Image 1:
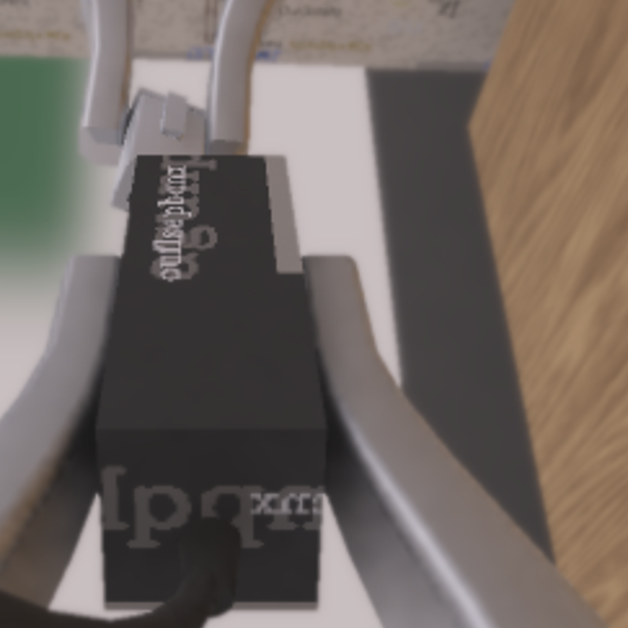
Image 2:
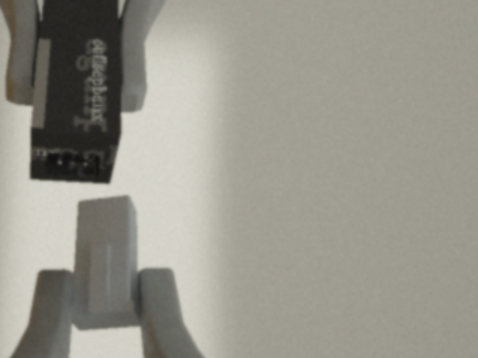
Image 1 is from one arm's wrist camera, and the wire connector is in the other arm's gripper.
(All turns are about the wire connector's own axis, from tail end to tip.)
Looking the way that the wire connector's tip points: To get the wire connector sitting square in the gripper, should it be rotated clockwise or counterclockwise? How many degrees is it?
15° clockwise

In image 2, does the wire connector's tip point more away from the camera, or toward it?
Away

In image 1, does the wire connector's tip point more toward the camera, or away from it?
Toward
